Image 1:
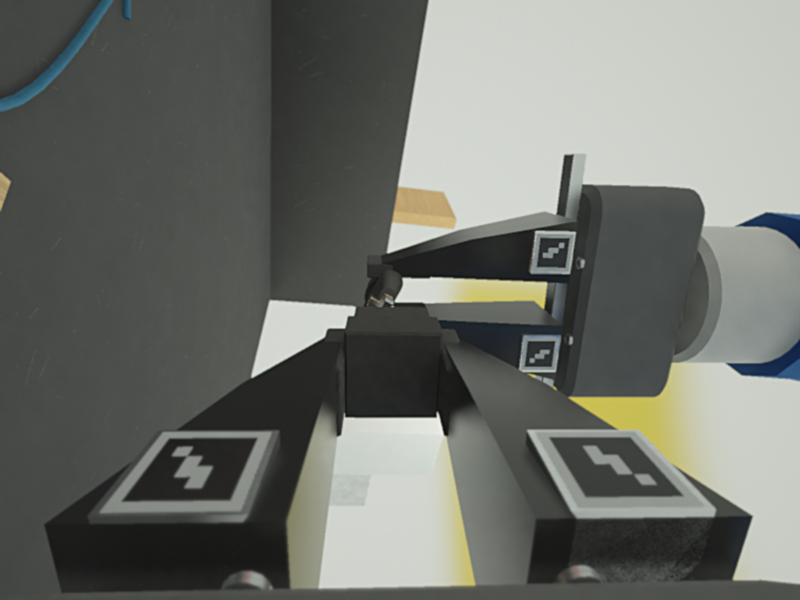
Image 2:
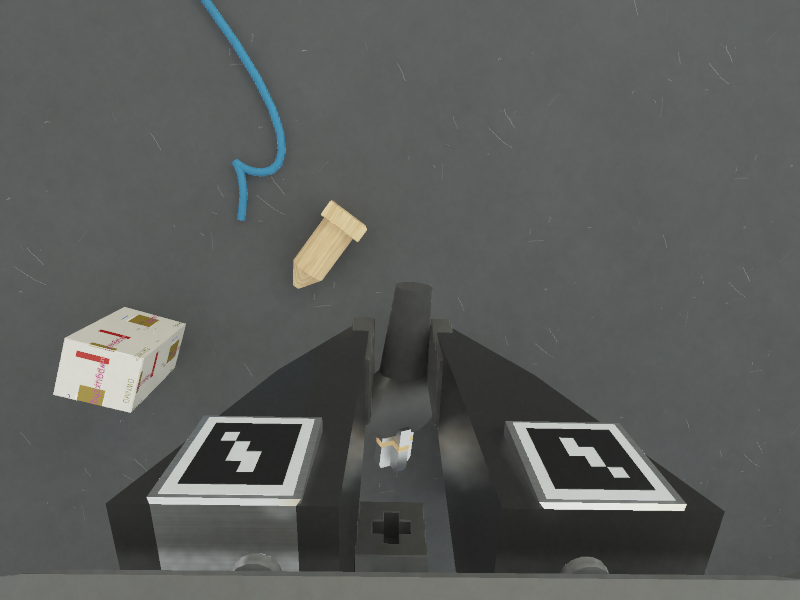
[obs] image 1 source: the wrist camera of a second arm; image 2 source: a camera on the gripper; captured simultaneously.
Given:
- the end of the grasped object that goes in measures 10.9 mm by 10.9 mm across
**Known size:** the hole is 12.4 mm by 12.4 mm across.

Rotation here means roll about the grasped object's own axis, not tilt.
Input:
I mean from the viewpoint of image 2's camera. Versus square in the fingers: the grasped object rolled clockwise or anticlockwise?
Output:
Anticlockwise
